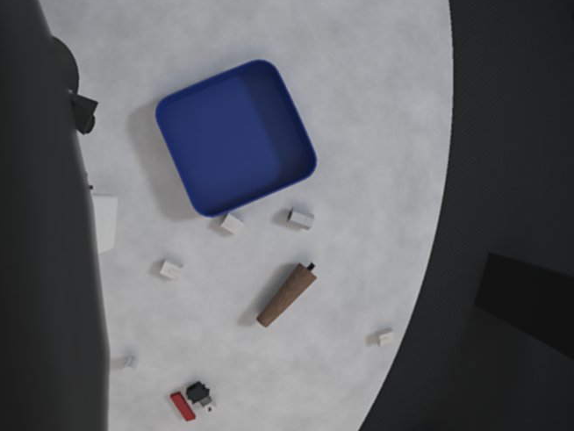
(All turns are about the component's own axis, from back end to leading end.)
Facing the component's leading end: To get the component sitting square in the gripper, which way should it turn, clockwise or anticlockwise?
Clockwise

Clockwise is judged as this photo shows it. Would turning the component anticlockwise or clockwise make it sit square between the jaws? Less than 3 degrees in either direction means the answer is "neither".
Anticlockwise

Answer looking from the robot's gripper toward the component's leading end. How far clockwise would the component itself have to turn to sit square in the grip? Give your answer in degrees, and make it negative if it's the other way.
-5

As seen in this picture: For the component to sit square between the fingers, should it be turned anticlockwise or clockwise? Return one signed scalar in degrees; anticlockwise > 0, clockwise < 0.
5

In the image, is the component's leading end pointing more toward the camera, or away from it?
Away
